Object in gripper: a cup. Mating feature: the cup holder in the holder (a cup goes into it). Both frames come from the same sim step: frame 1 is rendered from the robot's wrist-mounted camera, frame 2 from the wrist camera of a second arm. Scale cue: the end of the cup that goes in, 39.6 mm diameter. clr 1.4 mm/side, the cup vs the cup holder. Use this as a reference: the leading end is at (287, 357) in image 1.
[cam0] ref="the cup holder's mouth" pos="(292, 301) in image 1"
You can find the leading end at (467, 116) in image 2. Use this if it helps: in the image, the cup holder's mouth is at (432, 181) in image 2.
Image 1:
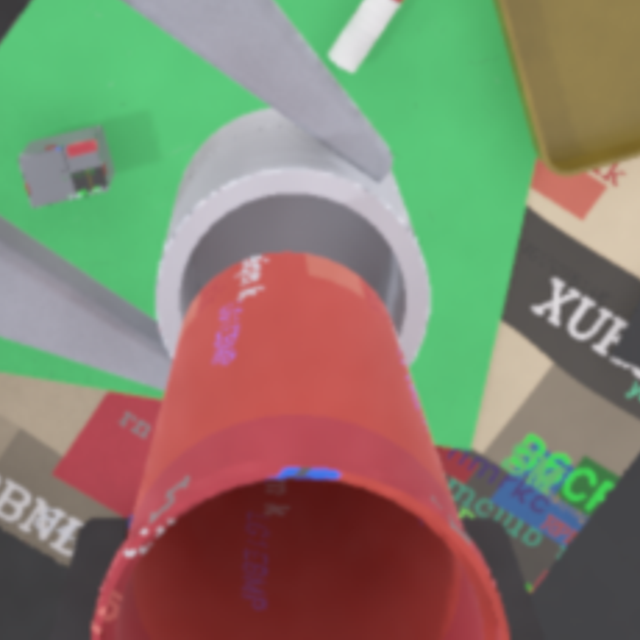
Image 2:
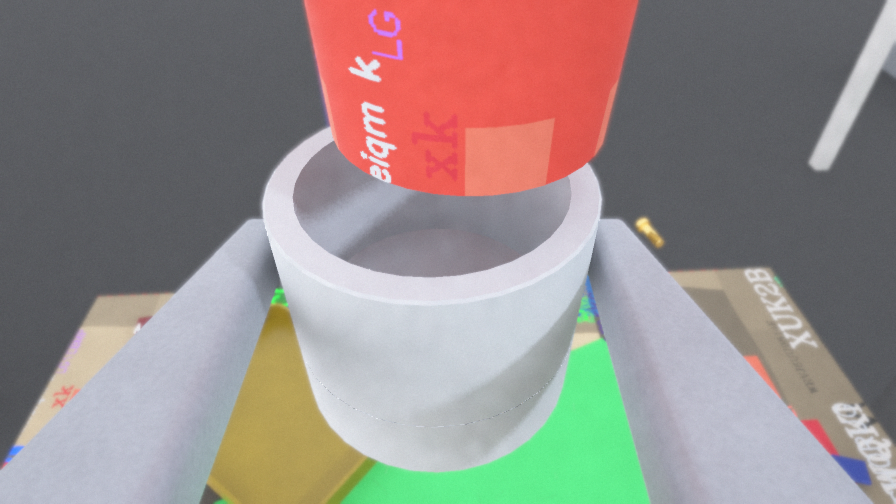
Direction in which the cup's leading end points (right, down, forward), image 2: [0.01, 0.74, 0.68]
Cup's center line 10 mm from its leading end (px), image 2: (469, 48)
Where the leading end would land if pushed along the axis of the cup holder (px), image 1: (286, 331)
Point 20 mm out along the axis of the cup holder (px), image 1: (295, 356)
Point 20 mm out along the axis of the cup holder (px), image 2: (428, 54)
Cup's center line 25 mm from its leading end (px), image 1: (290, 441)
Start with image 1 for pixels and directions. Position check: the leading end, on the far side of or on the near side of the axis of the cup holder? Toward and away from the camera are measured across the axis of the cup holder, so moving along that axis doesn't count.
Far side
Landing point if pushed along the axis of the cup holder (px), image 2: (466, 172)
